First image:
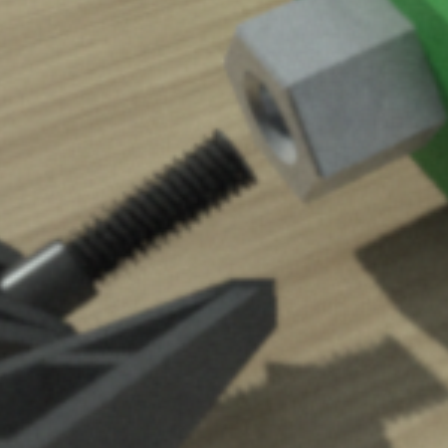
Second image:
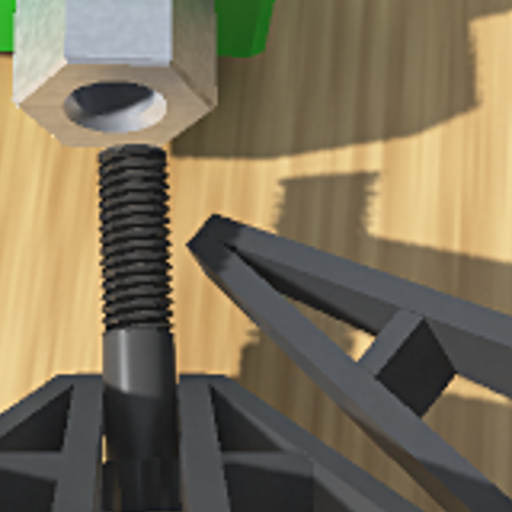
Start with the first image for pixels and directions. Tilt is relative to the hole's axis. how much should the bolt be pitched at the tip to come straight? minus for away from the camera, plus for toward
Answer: -7.1°
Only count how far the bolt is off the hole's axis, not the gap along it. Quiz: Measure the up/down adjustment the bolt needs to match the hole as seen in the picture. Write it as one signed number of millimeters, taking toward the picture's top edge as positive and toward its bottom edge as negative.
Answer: +1.8 mm
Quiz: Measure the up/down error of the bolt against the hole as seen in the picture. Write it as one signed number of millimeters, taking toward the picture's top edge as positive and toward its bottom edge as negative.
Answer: -1.8 mm
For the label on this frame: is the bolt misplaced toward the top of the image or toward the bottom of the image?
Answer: Bottom
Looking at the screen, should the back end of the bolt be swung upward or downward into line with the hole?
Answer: upward
